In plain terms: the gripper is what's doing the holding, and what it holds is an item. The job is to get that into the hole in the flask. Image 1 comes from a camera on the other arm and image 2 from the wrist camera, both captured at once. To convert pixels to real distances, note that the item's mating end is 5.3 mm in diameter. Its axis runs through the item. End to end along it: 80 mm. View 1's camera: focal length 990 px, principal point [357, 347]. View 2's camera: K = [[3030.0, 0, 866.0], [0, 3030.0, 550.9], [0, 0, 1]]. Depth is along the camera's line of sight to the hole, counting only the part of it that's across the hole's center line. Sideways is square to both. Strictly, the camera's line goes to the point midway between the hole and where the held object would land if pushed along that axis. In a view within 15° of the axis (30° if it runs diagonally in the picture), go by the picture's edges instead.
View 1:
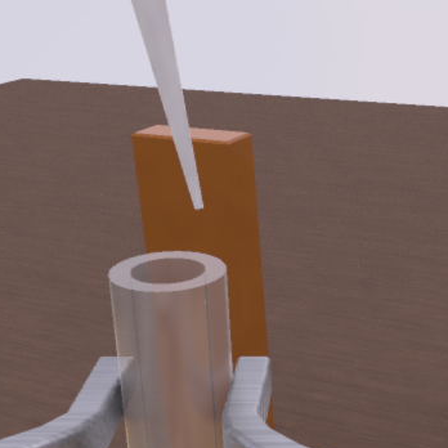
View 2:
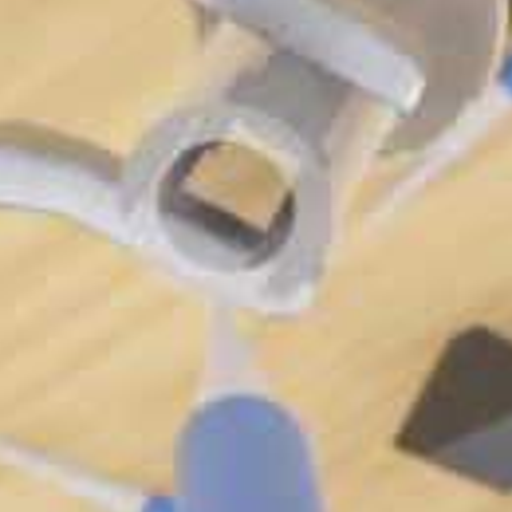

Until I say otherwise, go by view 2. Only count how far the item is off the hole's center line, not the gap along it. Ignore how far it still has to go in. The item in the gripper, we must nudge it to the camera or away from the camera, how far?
To the camera, 3.7 mm.
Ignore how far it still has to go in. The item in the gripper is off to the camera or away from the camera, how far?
Away from the camera, 3.7 mm.
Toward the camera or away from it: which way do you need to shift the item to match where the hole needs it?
Toward
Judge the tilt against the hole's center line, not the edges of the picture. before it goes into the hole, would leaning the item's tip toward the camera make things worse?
no
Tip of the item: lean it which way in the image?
Right
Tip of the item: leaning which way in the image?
Left
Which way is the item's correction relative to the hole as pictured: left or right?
Left
